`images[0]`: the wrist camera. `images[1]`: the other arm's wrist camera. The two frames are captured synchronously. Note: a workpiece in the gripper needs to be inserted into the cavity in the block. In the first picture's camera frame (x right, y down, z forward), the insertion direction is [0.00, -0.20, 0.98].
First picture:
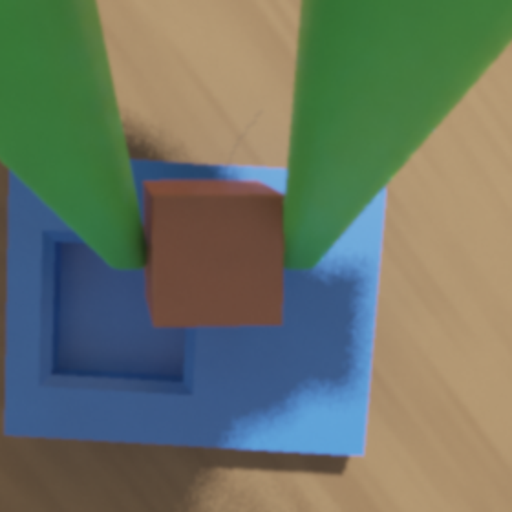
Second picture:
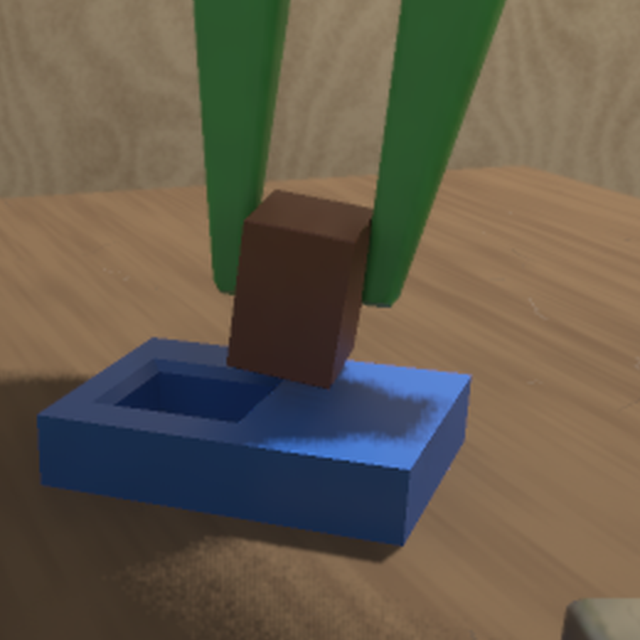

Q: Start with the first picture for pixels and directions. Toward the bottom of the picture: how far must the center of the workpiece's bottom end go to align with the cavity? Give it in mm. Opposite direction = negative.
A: 14

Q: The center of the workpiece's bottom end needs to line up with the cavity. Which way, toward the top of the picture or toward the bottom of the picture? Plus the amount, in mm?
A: Down, 14 mm

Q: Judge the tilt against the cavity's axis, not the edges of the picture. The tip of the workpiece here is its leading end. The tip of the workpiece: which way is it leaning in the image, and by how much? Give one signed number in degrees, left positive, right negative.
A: 7°

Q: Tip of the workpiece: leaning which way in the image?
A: Left
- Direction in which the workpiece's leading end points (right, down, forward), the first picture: [-0.13, -0.29, 0.95]
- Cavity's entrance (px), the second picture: (193, 388)
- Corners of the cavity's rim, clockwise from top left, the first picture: (53, 241), (189, 250), (182, 384), (49, 376)

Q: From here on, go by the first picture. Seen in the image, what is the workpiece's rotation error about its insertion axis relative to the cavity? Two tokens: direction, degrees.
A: anticlockwise 3

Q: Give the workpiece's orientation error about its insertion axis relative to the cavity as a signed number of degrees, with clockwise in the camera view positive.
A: -3°
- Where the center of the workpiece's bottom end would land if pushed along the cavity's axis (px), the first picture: (201, 237)
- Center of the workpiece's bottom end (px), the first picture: (201, 238)
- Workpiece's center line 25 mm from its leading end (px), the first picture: (216, 258)
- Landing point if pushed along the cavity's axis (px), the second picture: (290, 374)
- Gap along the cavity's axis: 3 mm
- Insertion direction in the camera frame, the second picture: [0.00, 0.89, 0.45]
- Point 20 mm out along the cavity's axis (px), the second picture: (193, 283)
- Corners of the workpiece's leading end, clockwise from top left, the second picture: (256, 328), (353, 350), (329, 390), (225, 366)

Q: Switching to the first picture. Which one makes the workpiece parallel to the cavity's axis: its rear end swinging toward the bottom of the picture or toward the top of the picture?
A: Up

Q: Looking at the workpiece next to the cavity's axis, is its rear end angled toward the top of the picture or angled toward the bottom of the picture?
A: Down
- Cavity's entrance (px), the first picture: (118, 313)
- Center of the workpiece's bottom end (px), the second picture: (291, 358)

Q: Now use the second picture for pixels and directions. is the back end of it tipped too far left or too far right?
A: right
